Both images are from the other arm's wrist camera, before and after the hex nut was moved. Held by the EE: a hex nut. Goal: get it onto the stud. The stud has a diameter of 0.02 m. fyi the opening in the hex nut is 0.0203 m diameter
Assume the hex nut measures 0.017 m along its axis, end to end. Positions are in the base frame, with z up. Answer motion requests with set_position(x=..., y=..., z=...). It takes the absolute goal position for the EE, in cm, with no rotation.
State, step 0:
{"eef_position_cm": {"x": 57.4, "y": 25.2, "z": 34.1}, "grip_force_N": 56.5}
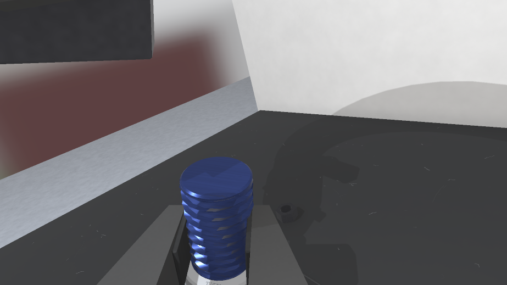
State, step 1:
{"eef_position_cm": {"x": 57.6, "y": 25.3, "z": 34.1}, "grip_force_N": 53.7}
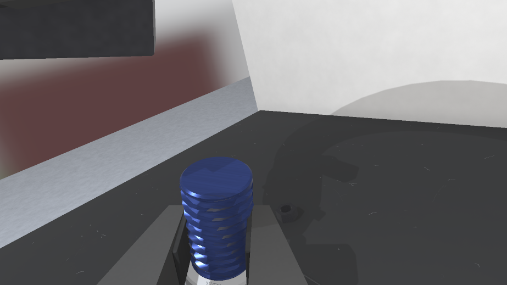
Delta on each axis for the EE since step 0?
{"x": 0.2, "y": 0.1, "z": 0.0}

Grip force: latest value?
53.7 N

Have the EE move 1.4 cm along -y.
set_position(x=57.6, y=23.9, z=34.1)
